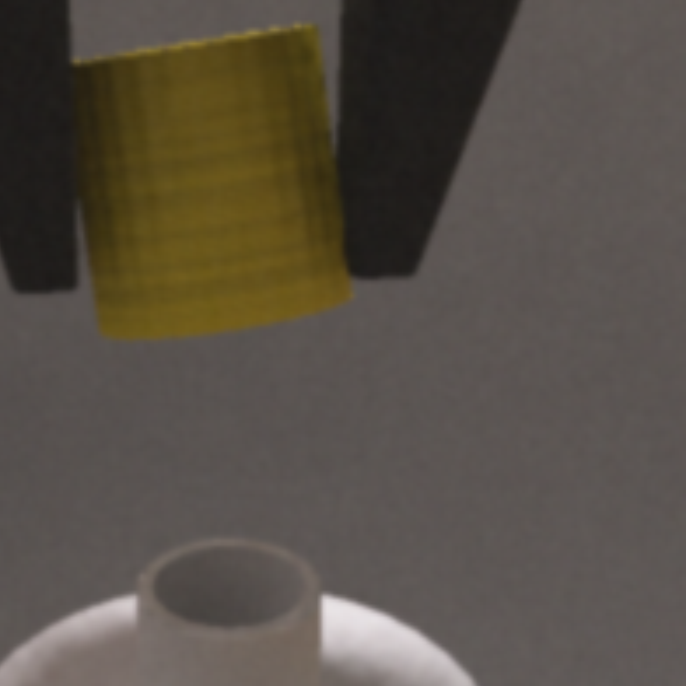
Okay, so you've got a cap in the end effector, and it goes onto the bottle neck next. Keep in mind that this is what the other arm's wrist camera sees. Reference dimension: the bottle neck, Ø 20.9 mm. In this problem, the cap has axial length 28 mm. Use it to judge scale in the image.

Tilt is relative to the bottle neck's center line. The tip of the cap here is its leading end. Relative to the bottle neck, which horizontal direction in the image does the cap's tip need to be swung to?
Left
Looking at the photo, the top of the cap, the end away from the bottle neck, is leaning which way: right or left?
left
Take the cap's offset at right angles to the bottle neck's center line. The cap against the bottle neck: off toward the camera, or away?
away
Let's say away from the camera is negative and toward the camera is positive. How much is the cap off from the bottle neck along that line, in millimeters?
-5 mm
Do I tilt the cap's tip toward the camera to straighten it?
No.
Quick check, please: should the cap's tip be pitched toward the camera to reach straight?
No
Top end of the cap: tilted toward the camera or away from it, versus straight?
Away
